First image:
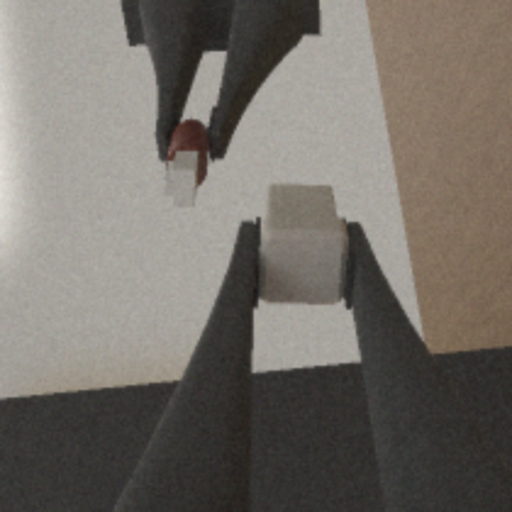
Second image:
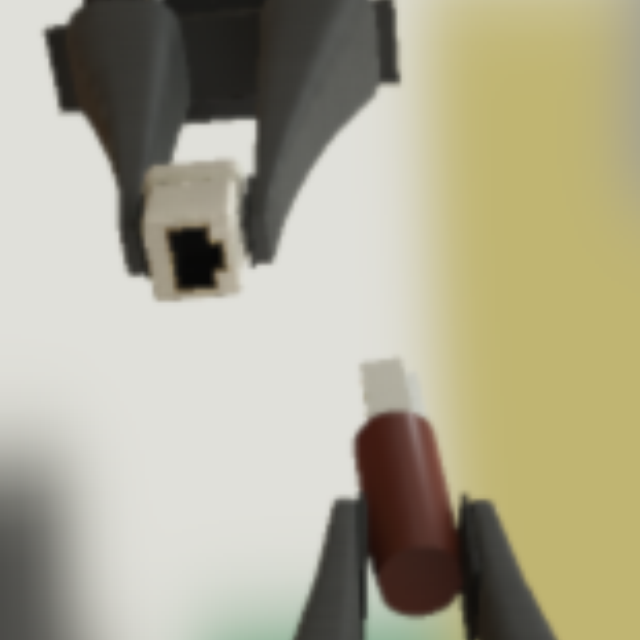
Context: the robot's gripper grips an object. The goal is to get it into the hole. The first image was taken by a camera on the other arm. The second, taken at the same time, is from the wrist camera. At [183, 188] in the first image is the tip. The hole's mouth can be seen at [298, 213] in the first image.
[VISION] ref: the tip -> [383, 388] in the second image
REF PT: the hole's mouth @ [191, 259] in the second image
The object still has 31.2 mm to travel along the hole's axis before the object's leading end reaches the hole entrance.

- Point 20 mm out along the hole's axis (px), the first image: [295, 174]
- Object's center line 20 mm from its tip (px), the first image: [187, 162]
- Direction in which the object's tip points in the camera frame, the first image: [0.08, 0.33, -0.94]
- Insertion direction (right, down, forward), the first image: [0.04, 0.40, -0.91]
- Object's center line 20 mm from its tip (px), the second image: [398, 468]
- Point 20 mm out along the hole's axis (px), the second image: [183, 311]
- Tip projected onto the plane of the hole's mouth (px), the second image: [371, 299]
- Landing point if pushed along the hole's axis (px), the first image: [171, 250]
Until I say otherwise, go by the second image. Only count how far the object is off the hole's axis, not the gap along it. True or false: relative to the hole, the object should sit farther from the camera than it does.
False
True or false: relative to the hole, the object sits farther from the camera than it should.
True
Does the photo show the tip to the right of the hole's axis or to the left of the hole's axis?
Right
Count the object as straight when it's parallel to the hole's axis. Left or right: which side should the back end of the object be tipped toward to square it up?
Left
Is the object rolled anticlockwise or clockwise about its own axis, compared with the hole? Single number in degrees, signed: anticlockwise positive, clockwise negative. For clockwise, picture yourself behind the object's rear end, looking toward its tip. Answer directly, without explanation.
2
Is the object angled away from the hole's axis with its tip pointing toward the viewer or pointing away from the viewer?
Toward
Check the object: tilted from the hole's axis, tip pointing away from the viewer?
No
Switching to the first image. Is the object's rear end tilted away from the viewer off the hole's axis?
Yes
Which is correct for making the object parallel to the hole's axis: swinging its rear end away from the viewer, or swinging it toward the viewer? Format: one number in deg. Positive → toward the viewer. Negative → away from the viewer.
5
